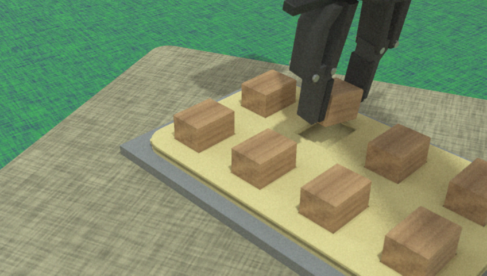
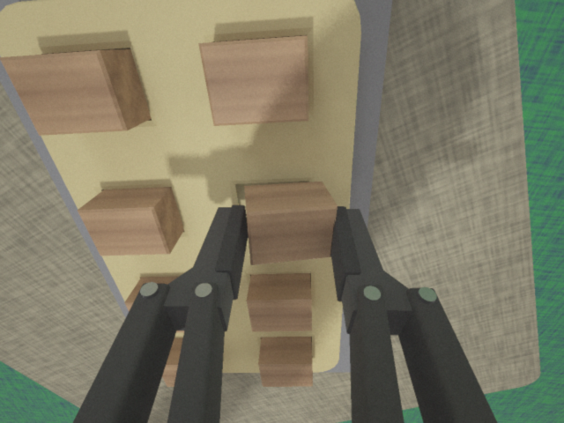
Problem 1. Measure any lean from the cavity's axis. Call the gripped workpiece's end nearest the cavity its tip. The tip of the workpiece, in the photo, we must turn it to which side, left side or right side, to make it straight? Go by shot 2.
right
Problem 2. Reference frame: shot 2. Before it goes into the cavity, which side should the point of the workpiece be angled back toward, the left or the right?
It should be angled back toward the right.
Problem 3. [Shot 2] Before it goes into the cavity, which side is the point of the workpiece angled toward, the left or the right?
It's angled toward the left.
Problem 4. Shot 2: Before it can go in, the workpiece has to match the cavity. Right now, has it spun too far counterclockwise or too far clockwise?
clockwise
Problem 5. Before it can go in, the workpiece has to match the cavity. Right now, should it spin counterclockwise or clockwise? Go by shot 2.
counterclockwise
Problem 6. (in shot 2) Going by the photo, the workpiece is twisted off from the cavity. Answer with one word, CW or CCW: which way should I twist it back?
CCW
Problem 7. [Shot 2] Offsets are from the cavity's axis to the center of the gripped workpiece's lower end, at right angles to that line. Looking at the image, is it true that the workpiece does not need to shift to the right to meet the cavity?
Yes
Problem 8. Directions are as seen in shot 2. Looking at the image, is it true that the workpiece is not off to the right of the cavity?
No
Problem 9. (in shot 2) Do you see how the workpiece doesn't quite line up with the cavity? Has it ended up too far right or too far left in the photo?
It's ended up too far right.
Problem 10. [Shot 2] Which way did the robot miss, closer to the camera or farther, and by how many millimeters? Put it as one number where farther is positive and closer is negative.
-4.7 mm
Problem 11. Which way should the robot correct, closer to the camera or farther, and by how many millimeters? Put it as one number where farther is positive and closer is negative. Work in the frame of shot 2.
+4.7 mm
